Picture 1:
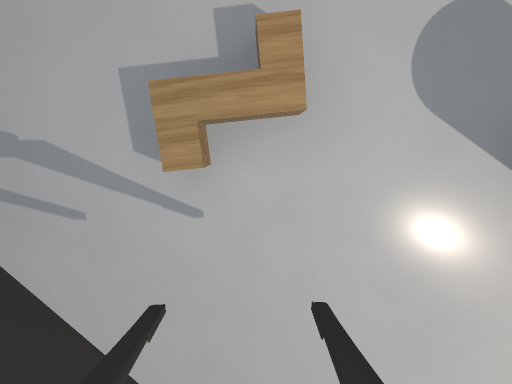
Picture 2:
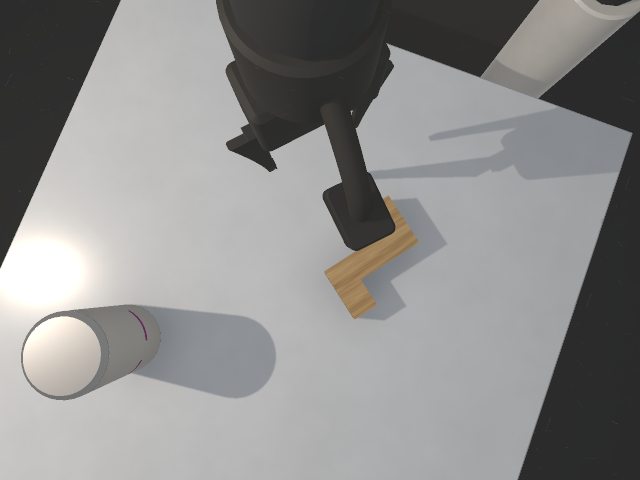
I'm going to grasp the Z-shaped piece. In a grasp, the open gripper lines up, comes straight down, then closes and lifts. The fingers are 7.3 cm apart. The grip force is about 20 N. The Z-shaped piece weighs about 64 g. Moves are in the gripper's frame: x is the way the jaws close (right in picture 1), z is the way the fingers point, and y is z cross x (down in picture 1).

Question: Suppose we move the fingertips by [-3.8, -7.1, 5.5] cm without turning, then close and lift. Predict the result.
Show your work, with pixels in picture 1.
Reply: Open fingertips: [129, 160] and [238, 158]
Their height above the table: 1.7 cm
Way in: clear.
The fingers overlap it by 1.1 cm from their tips.
Width at the pads: 2.5 cm
Once gripped, the pads press on it head-on.
Weight: about 64 g
Center of mass: [230, 99], 4.9 cm horizontally from the middle of where it's gripped
The pads can hold that.
Answer: It's held firmly, and lifts cleanly.
